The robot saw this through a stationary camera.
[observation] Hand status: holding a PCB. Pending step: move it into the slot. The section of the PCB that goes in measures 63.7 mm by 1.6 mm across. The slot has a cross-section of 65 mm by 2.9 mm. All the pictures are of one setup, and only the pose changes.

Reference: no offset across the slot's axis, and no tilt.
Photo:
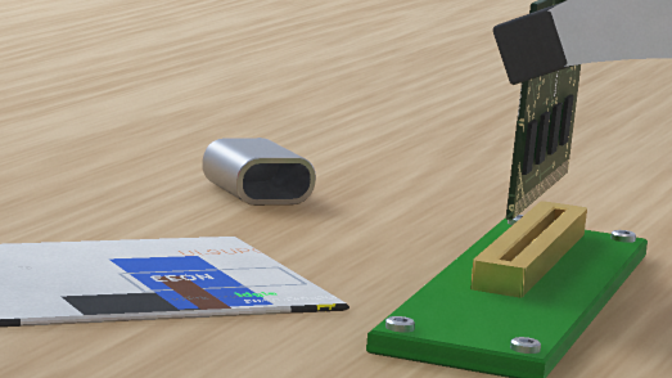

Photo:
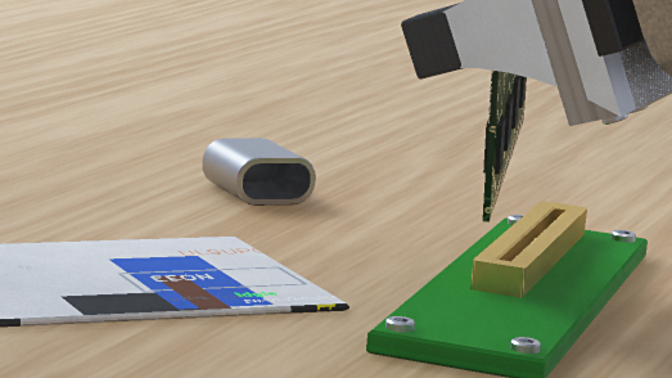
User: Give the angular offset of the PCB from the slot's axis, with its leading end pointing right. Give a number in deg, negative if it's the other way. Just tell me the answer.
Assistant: 3

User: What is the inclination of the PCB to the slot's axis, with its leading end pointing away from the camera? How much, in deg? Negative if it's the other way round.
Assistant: 12

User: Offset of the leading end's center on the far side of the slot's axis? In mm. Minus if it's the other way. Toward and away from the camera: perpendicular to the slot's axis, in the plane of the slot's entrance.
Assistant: -3.1

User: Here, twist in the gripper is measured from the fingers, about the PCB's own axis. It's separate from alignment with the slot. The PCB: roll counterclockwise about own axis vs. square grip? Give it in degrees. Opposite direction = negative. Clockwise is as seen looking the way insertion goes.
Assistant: 28

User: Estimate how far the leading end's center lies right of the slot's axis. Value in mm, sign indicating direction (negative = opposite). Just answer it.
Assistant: -8.8

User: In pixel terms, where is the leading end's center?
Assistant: (504, 168)

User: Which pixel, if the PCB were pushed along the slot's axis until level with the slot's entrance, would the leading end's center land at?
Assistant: (496, 231)

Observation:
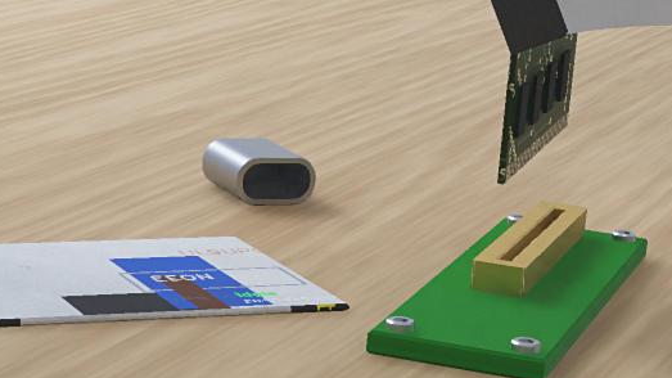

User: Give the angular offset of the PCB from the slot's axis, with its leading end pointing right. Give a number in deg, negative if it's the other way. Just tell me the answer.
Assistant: 1

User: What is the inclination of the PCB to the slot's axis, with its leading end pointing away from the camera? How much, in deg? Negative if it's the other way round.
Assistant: 4

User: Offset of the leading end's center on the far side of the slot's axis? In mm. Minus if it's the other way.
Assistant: 1.9

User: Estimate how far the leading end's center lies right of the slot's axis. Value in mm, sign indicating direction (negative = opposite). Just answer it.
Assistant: -2.2

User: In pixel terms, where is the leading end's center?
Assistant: (534, 153)

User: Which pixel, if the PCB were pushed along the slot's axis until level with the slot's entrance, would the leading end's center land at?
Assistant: (524, 229)

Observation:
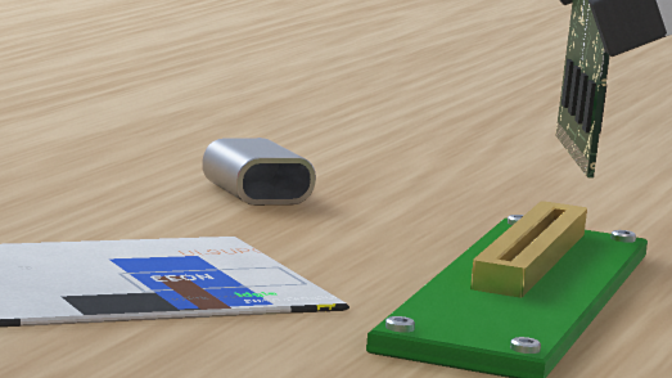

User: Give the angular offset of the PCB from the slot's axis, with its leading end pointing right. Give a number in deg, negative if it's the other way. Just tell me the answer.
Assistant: 0

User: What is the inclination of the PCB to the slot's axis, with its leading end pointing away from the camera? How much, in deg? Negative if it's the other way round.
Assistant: -2

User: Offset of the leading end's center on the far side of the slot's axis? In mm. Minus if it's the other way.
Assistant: 24.0

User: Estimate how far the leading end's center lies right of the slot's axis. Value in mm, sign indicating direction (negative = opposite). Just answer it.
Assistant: 7.4

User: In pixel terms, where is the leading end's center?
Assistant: (573, 156)

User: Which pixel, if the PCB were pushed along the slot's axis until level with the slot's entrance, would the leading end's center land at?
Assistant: (566, 214)

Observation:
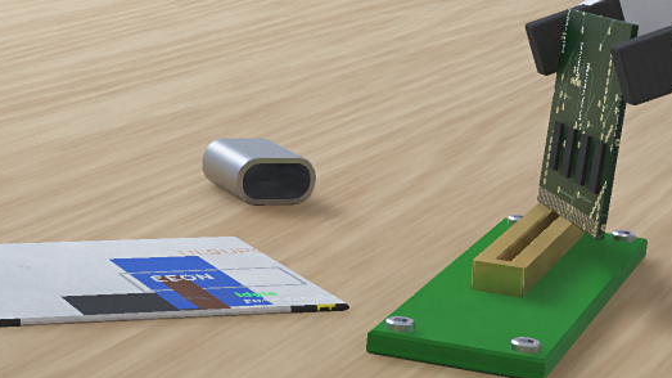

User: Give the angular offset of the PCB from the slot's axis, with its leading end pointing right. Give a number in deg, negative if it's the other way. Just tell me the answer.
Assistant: -2

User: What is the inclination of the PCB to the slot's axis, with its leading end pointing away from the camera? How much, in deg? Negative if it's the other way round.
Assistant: -5

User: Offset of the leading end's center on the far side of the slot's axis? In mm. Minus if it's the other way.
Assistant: 5.7

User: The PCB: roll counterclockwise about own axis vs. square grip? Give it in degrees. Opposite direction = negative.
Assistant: -3

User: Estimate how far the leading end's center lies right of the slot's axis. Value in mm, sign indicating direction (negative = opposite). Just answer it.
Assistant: 7.9

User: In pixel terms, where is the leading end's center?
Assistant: (568, 219)

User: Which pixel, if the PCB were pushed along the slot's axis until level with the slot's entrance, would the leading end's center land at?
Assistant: (566, 230)

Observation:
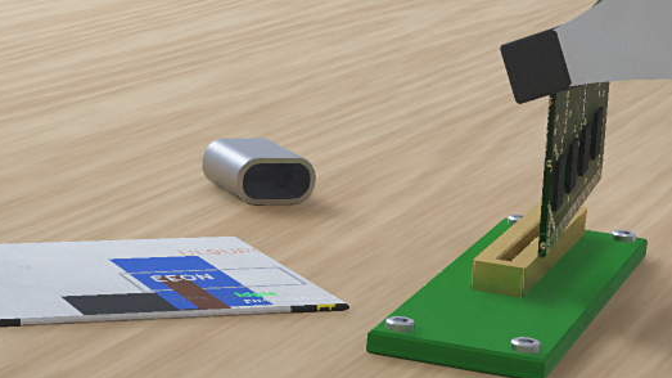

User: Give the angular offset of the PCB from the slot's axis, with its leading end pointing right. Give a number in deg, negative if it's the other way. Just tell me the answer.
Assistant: 3

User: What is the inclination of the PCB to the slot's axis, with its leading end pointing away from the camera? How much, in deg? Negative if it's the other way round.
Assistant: 7

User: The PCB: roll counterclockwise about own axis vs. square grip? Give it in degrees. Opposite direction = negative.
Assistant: 7

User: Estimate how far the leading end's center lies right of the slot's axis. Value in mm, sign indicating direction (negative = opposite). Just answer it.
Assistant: 8.4

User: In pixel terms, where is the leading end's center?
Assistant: (571, 216)

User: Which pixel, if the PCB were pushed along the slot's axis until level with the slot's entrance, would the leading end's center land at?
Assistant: (568, 234)
